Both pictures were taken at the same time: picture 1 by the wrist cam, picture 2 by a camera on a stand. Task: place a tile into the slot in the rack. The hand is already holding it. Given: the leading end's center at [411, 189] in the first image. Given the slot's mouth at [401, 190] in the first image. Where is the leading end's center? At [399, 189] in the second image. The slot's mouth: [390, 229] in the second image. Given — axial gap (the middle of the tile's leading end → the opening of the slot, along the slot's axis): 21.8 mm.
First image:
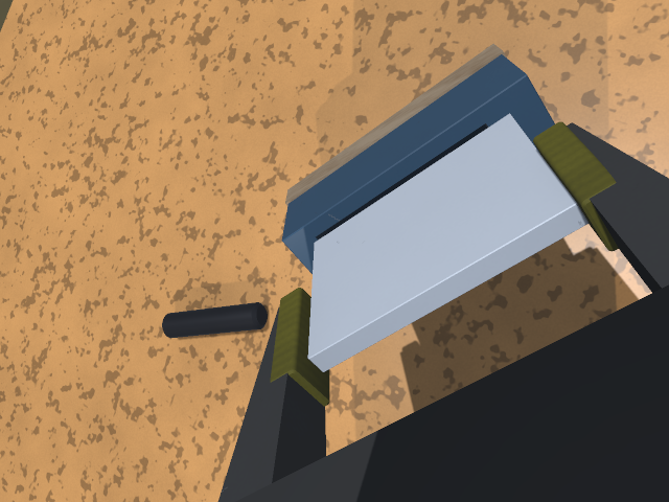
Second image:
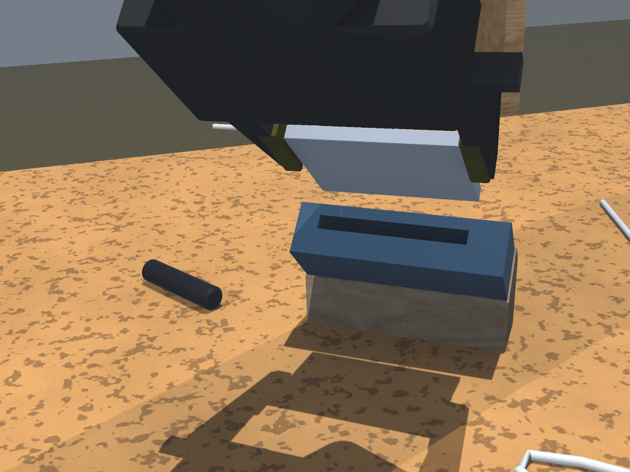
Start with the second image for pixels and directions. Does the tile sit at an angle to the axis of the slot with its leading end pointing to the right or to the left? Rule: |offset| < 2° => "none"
right

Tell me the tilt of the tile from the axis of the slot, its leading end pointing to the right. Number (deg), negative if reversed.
3

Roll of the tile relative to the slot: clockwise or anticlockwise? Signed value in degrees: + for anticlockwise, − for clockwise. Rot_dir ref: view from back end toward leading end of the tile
1

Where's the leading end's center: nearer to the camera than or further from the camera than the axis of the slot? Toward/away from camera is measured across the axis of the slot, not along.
further

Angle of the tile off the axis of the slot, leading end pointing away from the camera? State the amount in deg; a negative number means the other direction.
1

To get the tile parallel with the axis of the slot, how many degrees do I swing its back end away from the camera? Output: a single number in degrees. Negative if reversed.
1

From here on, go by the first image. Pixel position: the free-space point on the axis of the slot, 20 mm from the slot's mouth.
[408, 219]

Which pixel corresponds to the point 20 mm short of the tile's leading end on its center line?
[420, 227]

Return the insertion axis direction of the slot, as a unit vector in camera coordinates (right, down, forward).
[0.01, -0.49, 0.87]

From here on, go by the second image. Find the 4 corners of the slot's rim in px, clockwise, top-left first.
[320, 214], [468, 230], [466, 244], [317, 228]

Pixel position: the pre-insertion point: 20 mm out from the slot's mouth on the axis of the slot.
[381, 209]

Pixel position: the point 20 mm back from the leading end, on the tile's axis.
[388, 168]

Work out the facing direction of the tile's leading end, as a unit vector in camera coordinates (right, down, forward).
[0.30, 0.34, 0.89]

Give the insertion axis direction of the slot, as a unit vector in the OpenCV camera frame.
[0.26, 0.38, 0.89]

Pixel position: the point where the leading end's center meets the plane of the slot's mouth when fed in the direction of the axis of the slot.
[408, 212]

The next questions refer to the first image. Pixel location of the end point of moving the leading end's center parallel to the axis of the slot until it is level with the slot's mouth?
[403, 159]
